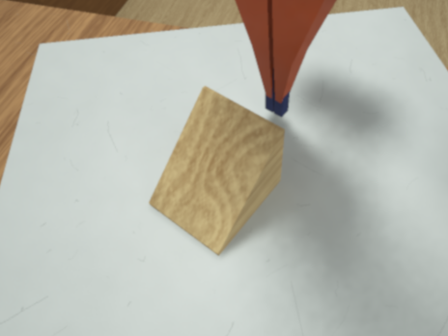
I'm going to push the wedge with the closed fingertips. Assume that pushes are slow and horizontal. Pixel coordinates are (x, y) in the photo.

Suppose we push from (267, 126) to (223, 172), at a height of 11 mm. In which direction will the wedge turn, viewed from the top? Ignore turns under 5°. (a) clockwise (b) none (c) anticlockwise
b
